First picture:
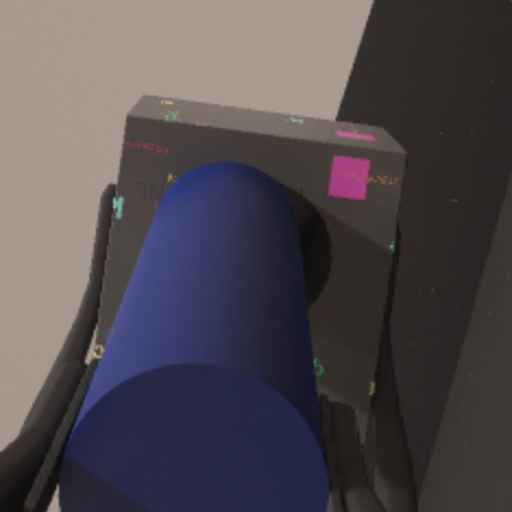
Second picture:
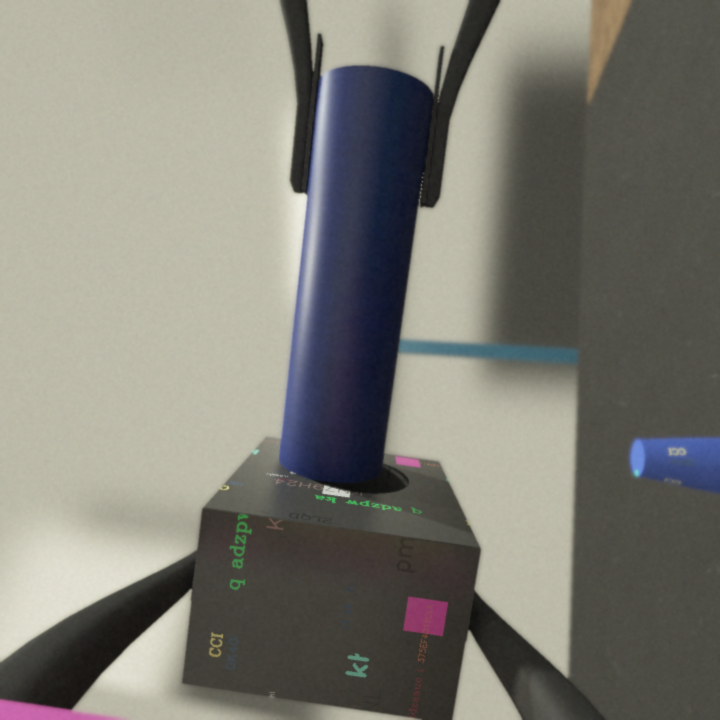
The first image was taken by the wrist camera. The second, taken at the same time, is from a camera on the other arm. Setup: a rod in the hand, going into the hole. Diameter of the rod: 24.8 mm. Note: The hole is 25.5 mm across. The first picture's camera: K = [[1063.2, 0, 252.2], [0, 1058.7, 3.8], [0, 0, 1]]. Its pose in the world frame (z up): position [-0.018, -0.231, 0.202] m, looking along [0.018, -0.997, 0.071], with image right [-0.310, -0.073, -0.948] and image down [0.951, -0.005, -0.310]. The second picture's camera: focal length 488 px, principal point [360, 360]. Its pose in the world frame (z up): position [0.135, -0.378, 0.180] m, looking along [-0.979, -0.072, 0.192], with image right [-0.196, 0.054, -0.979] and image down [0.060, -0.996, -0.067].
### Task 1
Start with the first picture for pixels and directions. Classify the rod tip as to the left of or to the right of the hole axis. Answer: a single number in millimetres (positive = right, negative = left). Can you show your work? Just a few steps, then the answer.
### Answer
Tip at [225, 233], hole at [257, 254]
Gap along the axis ≈ 0.8 mm
Pushed straight in, it lands at [225, 232]
Its miss has a component of 32.2 px left
Scale that way ≈ 5.87 px/mm
Offset = 32.2 / 5.87 = 5.5 mm
Answer: -5.5
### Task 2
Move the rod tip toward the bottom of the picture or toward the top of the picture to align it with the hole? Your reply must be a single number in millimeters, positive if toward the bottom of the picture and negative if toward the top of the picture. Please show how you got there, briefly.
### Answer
Tip at [225, 233], hole at [257, 254]
Gap along the axis ≈ 0.8 mm
Pushed straight in, it lands at [225, 232]
Its miss has a component of 22.9 px toward the top of the picture
Scale that way ≈ 5.81 px/mm
Offset = 22.9 / 5.81 = 3.9 mm
Answer: +3.9
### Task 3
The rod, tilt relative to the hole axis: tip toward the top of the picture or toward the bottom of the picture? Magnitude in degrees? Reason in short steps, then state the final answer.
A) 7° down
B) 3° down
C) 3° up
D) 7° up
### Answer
Tip at [225, 233]
50 mm back along its center line: [211, 349]
If it were straight, that would be at [219, 329]
The difference has a component of 20.0 px toward the bottom of the picture
At about 8.06 px/mm, that's 20.0 / 8.06 = 2.5 mm
Its back end leans asin(2.5 / 50) = 3° that way, so its tip points toward the top of the picture
Answer: C
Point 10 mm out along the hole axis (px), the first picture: [258, 270]
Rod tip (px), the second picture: [331, 461]
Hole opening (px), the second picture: [354, 472]
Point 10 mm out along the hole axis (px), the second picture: [360, 430]
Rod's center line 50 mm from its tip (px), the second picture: [357, 249]
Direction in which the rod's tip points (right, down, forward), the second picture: [-0.13, 0.98, 0.14]
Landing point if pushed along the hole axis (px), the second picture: [330, 464]
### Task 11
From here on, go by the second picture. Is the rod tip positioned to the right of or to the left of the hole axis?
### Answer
Left
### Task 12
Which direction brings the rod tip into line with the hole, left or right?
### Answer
Right
